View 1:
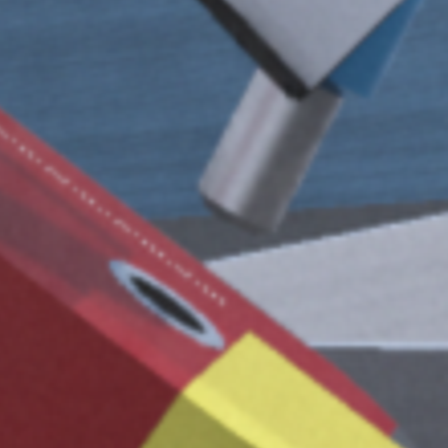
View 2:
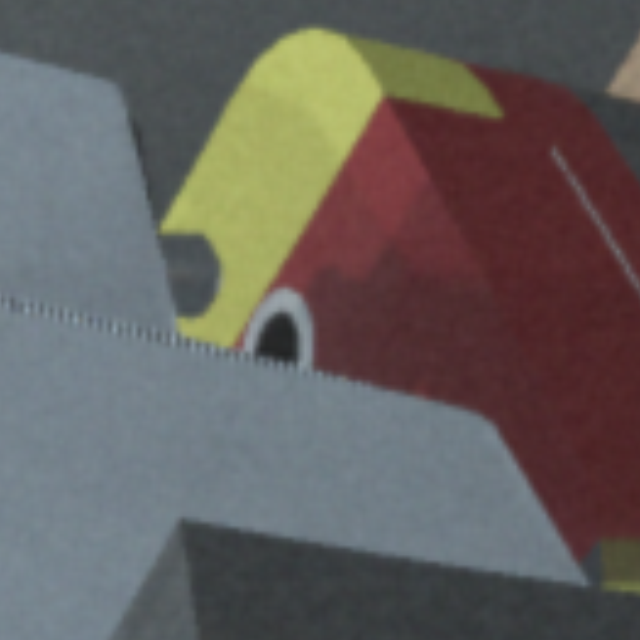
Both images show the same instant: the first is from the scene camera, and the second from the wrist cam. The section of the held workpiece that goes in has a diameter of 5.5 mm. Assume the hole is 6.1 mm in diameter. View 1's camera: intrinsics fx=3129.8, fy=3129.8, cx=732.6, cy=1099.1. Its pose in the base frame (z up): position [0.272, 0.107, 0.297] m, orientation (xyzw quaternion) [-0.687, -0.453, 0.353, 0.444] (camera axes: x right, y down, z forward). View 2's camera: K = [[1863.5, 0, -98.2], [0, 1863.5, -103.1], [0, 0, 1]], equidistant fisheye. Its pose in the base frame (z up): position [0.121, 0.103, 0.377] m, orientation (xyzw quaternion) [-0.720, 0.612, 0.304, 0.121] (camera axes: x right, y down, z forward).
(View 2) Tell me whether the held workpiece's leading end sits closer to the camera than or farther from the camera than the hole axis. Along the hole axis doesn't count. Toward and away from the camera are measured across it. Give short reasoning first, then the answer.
View 2: tip at [205, 275], hole at [276, 356]
View 1: tip at [231, 220], hole at [167, 304]
Let g be the gap along the axis, d the offset away from view 2's camera, and s the offset downward in view 2
s ≈ -4.5 mm
In view 2 it looks 5.2 mm out along the axis: 0.86 g + 0.52 d + 0.01 s = 5.2
In view 1 it looks 0.2 mm across the axis (right is positive): 0.8 d - 0.59 s = 0.2
Solving: g = 8.0 mm, d = -3.1 mm
So: Closer
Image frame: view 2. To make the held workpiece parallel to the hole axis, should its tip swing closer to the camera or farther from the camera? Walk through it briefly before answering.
Tip at [205, 275]
10 mm back along its center line: [67, 272]
If it were straight, that would be at [63, 253]
The difference has a component of 5.6 px closer to the camera
At about 6.73 px/mm, that's 5.6 / 6.73 = 0.8 mm
Its back end leans asin(0.8 / 10) = 5° that way, so its tip points farther from the camera
So: Closer
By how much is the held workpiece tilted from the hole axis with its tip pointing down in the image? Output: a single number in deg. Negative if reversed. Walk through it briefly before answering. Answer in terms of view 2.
Tip at [205, 275]
10 mm back along its center line: [67, 272]
If it were straight, that would be at [63, 253]
The difference has a component of 18.7 px down in the image
At about 16.36 px/mm, that's 18.7 / 16.36 = 1.1 mm
Its back end leans asin(1.1 / 10) = 6° that way, so its tip points up in the image
So: -6
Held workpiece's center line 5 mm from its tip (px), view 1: [267, 149]
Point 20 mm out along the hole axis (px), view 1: [343, 53]
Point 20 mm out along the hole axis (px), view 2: [2, 317]
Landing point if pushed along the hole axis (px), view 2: [310, 291]
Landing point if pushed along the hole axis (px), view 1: [160, 320]
